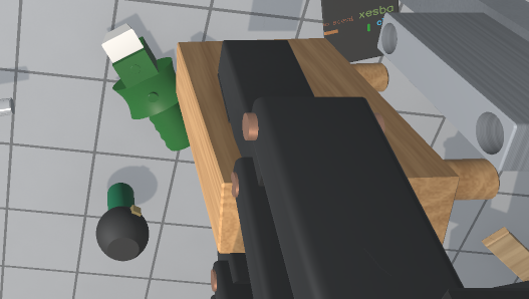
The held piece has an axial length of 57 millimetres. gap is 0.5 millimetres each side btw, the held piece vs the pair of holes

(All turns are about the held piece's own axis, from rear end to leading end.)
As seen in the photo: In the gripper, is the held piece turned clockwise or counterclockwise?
Counterclockwise
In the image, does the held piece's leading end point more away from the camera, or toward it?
Away
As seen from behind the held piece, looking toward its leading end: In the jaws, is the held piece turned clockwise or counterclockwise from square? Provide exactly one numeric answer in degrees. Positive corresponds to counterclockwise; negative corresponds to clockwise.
+15
